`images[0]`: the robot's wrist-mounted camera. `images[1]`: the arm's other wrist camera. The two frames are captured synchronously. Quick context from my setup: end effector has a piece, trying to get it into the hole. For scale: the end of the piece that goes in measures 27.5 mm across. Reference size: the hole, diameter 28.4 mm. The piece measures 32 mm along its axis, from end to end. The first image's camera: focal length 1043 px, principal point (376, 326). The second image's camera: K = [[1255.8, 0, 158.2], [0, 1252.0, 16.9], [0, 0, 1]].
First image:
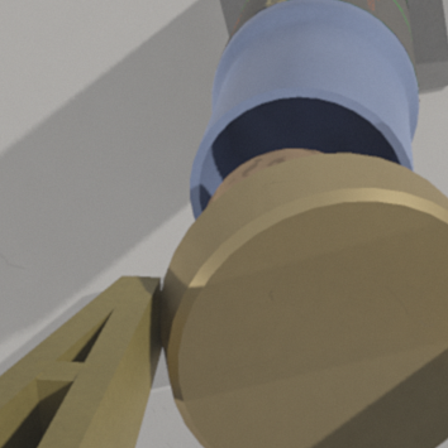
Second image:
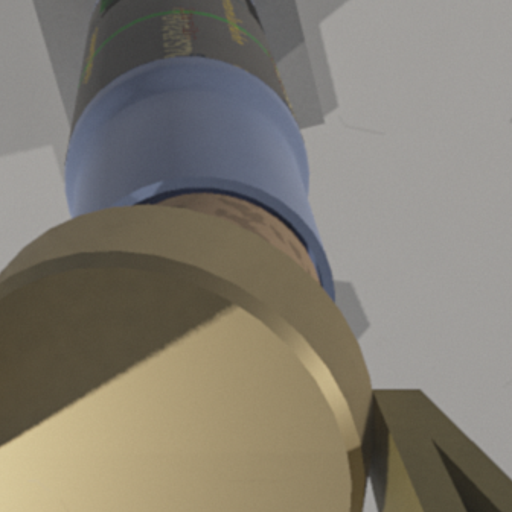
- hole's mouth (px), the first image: (303, 197)
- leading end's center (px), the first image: (290, 232)
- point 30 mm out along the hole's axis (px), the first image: (288, 304)
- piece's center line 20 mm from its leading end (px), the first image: (323, 303)
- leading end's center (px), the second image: (212, 295)
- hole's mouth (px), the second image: (198, 304)
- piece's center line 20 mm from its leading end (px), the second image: (168, 392)
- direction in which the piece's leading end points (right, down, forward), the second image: [0.25, -0.24, 0.94]
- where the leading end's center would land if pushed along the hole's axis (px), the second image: (210, 277)
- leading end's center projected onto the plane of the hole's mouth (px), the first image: (292, 219)

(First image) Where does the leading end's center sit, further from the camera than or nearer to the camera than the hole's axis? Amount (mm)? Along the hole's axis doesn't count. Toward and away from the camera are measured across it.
3 mm further

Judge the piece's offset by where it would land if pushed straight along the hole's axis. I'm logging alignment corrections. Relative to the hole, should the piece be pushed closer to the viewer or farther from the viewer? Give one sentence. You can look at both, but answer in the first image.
It should be pushed closer to the viewer.

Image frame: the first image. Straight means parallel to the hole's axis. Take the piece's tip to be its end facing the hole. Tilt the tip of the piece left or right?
Right
